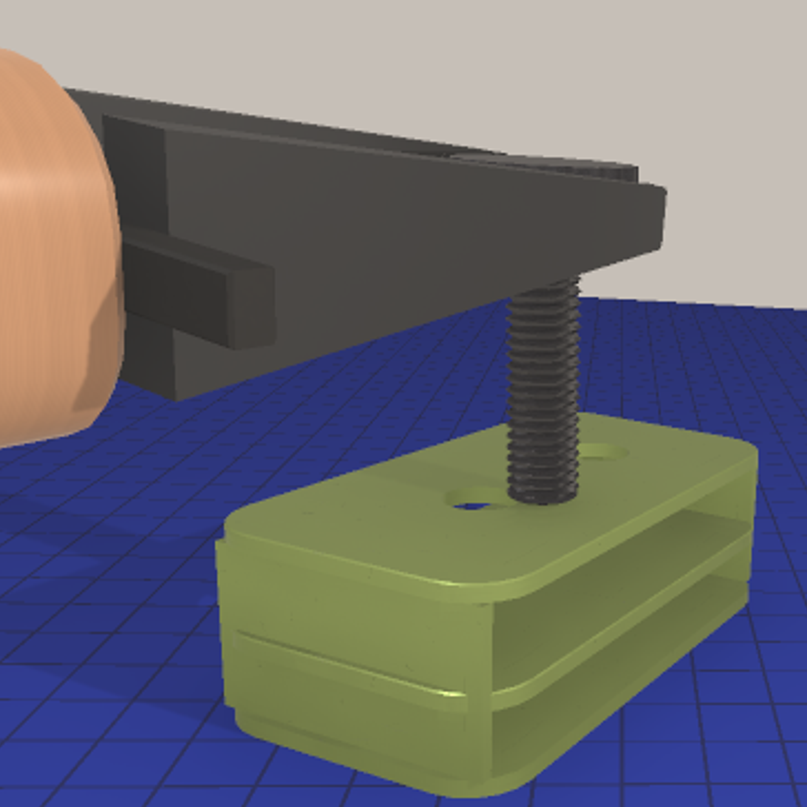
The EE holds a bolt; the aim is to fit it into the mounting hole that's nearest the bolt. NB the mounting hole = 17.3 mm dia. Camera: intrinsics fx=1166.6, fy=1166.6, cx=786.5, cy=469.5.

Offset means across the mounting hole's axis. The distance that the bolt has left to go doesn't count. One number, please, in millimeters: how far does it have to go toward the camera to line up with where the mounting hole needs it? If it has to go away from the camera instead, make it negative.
-3.3 mm

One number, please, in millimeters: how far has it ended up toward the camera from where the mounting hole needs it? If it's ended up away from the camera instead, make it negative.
+3.3 mm

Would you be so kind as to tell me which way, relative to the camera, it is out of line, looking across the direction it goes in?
Toward the camera

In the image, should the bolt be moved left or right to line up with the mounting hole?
Left
